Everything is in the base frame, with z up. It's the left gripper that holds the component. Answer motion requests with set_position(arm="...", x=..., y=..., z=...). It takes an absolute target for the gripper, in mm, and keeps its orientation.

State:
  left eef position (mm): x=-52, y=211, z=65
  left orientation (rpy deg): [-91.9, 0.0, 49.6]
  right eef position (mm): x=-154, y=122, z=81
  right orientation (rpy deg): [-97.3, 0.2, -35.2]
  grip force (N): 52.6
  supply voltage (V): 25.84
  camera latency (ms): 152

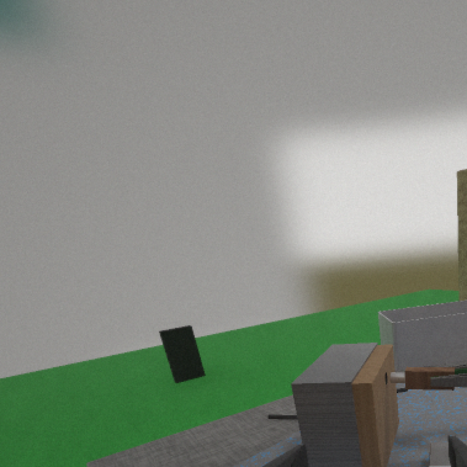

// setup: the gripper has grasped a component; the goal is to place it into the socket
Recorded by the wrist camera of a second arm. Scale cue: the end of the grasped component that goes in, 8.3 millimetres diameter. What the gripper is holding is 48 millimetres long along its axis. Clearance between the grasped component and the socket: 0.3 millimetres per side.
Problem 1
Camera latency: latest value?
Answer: 152 ms
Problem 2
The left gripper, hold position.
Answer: set_position(arm="left", x=-52, y=211, z=65)
